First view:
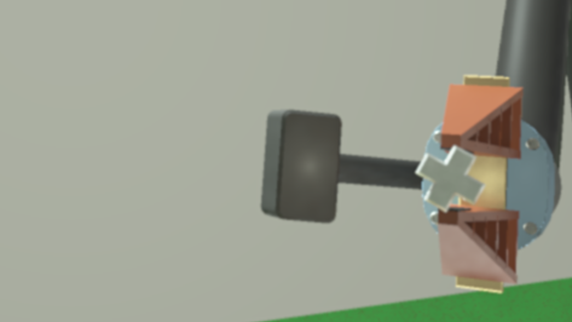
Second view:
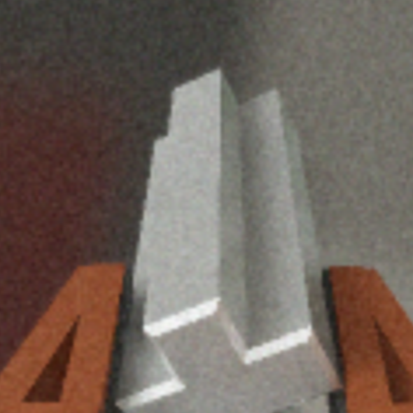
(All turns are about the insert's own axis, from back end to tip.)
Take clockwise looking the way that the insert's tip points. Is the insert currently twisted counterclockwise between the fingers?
yes
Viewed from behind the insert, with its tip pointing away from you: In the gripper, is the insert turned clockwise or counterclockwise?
counterclockwise
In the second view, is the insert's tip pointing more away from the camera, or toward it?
away
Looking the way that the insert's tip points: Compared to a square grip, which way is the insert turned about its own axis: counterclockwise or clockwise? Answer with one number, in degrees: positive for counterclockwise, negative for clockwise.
25.3
